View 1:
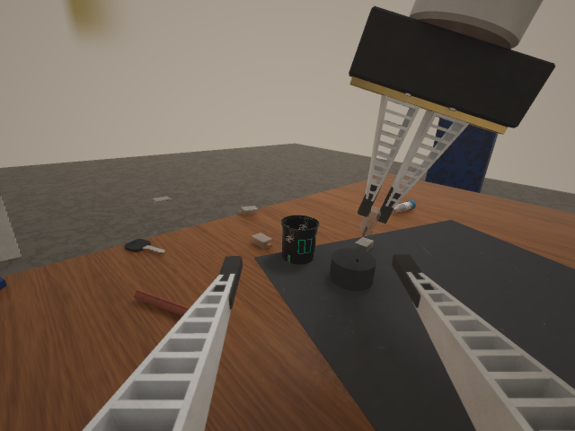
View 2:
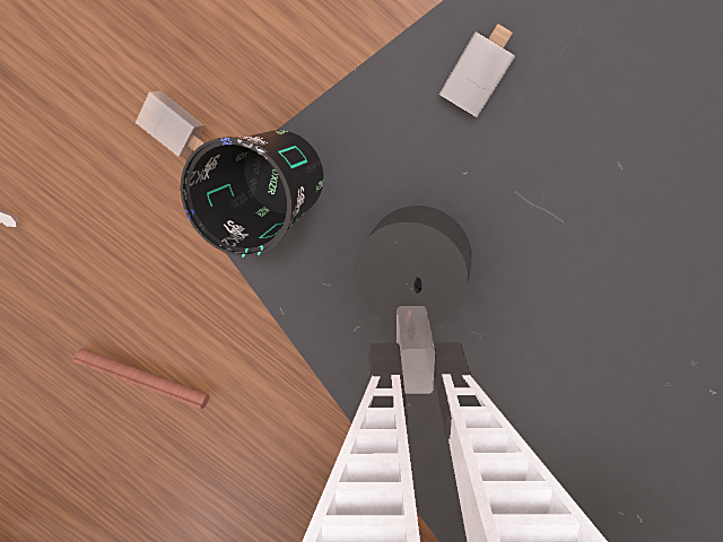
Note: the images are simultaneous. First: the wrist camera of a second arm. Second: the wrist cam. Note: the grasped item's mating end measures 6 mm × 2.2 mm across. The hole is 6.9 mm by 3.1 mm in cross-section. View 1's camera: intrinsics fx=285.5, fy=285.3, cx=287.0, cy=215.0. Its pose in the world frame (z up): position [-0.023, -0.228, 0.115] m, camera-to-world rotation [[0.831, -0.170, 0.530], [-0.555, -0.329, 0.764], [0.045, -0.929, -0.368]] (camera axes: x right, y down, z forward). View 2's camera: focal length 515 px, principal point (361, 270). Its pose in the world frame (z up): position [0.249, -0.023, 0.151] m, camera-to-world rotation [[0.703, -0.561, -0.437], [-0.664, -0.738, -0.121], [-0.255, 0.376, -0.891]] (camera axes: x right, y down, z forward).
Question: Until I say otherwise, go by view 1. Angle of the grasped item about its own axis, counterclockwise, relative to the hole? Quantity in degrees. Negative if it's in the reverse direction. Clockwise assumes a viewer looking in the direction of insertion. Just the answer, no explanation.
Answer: -1
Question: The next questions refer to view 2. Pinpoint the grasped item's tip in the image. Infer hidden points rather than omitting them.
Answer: (409, 318)
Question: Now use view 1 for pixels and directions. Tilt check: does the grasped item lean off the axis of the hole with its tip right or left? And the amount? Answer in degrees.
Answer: 15 deg left
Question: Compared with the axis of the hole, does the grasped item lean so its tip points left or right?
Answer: Left
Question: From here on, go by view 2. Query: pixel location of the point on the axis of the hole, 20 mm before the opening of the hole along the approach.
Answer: (408, 308)
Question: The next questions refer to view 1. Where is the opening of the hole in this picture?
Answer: (357, 260)
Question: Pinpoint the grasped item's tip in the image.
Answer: (363, 235)
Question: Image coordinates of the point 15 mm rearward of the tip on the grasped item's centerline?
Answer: (369, 221)
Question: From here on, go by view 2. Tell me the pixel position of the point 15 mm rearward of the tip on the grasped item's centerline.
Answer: (413, 344)
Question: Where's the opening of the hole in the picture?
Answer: (417, 285)
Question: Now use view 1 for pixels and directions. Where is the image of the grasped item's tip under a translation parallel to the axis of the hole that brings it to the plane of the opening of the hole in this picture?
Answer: (359, 260)
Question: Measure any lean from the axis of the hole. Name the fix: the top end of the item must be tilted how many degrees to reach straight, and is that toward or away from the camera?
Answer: 2 degrees away from the camera
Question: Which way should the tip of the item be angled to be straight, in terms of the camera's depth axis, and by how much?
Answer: Toward the camera, 2°
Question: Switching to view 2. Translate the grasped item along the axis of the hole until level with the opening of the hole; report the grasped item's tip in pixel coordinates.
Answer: (422, 284)
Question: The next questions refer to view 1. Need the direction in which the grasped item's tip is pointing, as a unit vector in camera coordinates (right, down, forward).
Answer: [-0.28, 0.84, 0.46]
